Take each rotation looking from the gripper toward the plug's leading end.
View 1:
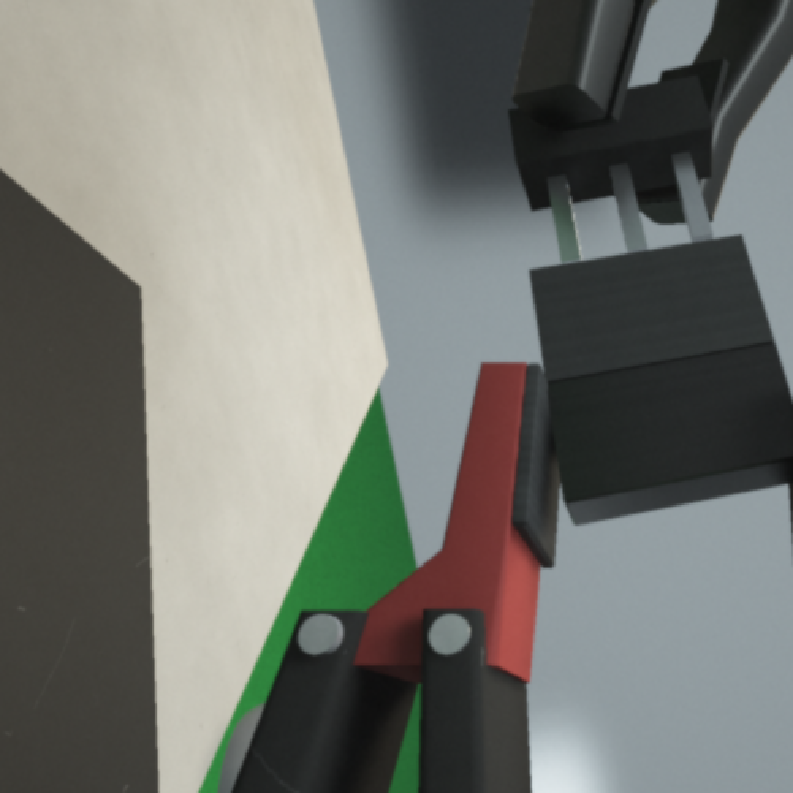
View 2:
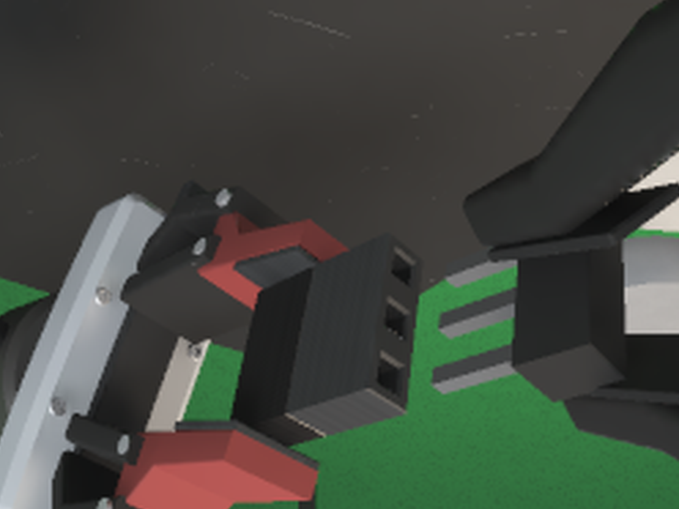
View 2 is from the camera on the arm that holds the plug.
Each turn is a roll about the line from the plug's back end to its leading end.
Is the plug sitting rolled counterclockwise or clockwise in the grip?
Counterclockwise
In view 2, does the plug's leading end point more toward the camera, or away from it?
Away
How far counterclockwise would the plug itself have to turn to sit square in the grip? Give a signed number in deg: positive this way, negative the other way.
-31
